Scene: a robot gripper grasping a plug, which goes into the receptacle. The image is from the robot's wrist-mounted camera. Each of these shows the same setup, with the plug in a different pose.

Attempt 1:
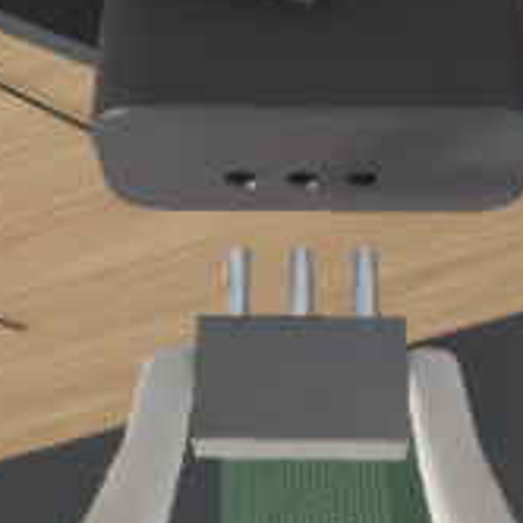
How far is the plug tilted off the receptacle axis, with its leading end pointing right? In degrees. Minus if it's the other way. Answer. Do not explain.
0
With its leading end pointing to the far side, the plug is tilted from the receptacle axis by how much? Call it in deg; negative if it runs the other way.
0
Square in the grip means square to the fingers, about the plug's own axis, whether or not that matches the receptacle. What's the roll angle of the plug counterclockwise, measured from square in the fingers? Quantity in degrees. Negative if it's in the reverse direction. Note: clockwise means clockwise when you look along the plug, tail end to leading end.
0
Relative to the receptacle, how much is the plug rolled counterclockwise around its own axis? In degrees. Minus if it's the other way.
0
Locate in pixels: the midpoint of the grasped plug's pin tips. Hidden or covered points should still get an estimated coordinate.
(301, 253)
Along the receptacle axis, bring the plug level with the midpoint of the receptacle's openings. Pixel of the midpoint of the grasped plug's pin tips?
(302, 180)
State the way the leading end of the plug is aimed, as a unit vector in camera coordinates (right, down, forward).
[0.02, -0.86, 0.51]

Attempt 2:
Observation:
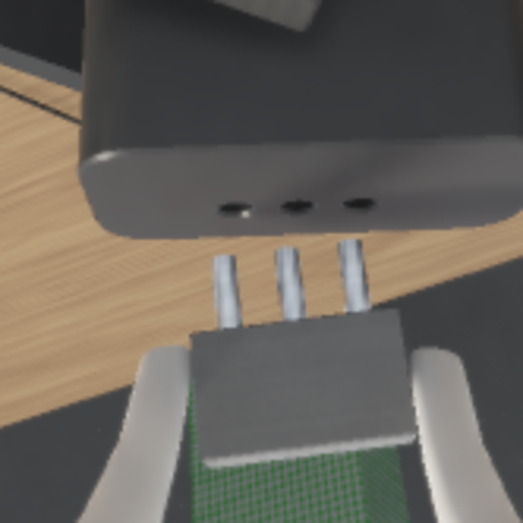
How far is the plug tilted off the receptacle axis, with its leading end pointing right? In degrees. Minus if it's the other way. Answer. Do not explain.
-4
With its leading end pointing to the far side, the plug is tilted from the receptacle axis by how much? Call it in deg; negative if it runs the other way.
-4
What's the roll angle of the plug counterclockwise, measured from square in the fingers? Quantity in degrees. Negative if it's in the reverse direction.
+3
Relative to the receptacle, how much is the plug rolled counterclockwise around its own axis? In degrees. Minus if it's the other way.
+4
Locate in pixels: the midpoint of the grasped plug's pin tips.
(286, 250)
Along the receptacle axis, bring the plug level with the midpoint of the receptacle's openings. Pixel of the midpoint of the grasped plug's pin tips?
(284, 208)
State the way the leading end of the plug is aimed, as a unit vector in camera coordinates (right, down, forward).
[-0.11, -0.91, 0.40]

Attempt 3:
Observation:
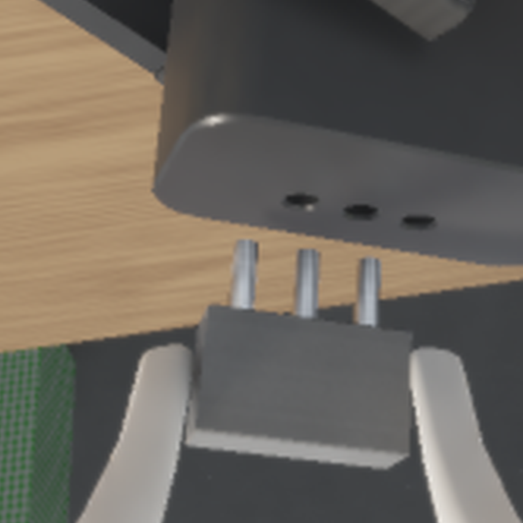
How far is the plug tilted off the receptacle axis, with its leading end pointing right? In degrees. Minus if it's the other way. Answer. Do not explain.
+2
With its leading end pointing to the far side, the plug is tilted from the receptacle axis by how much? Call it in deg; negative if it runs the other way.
-1
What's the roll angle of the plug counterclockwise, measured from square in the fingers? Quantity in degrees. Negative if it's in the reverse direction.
-12
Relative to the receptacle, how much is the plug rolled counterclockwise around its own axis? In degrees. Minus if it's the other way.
+7
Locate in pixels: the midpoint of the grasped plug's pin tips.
(308, 252)
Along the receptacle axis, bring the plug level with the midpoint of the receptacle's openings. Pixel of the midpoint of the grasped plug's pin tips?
(309, 218)
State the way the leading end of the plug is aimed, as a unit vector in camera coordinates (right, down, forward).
[0.07, -0.87, 0.48]

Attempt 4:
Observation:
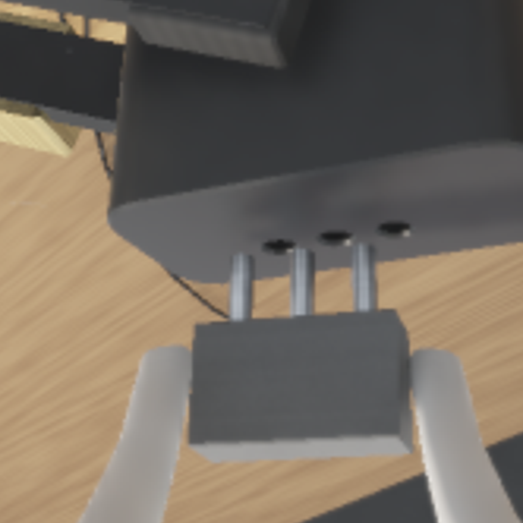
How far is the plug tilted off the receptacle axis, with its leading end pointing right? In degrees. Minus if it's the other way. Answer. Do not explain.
0
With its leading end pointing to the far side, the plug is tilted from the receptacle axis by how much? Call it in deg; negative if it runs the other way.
0
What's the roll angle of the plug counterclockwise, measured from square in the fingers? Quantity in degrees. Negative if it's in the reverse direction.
+14
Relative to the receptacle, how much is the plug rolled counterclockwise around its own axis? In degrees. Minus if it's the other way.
-9
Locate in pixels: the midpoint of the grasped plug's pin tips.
(302, 253)
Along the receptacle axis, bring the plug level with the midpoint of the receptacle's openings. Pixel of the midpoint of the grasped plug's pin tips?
(302, 233)
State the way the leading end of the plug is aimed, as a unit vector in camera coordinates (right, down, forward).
[0.02, -0.86, 0.51]

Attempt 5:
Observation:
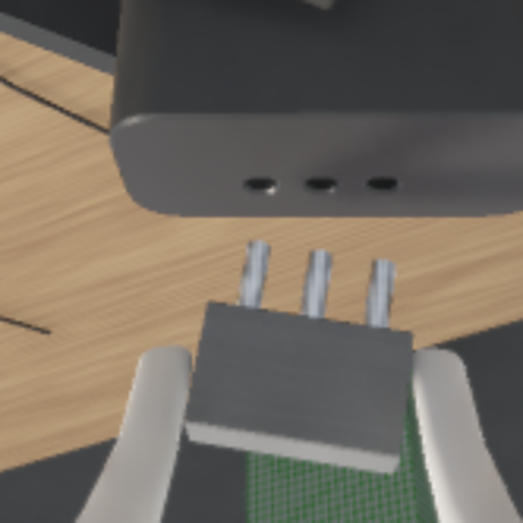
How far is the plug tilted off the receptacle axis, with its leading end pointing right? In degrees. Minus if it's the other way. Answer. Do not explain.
+8
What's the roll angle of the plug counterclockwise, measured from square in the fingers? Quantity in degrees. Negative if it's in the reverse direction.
0
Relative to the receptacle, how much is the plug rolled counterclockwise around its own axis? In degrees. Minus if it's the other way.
-1
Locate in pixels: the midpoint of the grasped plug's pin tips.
(320, 254)
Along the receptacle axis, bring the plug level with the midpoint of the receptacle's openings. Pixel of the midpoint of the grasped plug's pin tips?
(320, 186)
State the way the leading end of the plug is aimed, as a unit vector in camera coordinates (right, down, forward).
[0.16, -0.85, 0.50]

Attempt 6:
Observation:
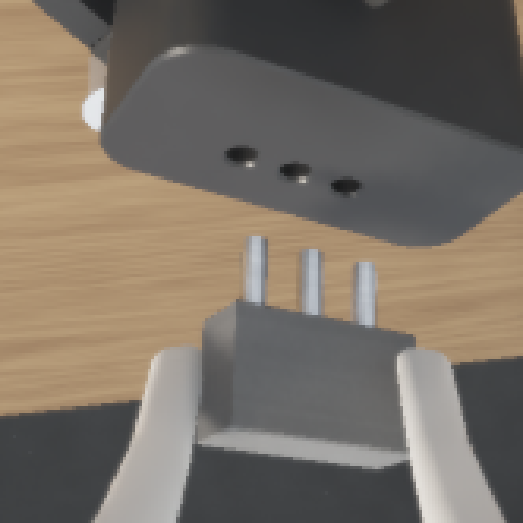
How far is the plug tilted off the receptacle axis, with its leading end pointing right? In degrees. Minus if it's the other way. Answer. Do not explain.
+1
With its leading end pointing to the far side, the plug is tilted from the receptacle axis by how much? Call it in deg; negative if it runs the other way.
-6
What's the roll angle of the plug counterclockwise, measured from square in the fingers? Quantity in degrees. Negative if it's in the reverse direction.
-30
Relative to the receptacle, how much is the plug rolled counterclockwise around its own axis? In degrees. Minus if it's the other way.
-1
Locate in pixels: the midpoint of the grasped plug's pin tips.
(310, 253)
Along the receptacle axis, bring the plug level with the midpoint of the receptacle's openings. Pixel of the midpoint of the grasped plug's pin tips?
(309, 171)
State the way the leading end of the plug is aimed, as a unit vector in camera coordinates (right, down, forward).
[0.02, -0.86, 0.51]

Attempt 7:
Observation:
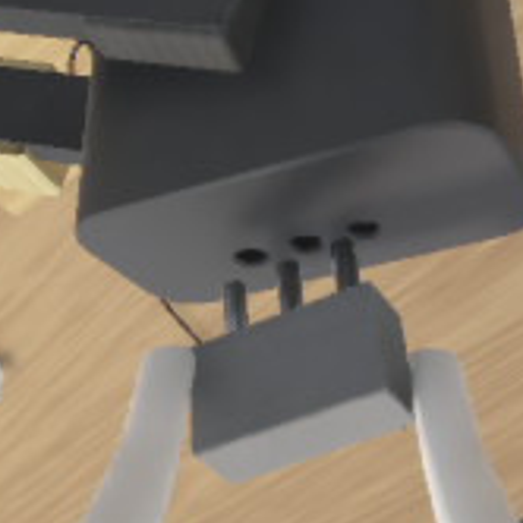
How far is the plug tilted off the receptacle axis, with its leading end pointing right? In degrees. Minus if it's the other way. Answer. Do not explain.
-4
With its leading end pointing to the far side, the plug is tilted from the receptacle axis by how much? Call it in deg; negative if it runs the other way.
+11
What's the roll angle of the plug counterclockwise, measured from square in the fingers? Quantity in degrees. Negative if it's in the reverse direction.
+28
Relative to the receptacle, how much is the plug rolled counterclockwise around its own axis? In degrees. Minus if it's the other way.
+1
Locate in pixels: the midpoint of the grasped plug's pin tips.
(287, 267)
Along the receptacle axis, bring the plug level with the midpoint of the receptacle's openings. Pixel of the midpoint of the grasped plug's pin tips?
(287, 255)
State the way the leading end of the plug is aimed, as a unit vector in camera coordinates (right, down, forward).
[-0.08, -0.70, 0.71]
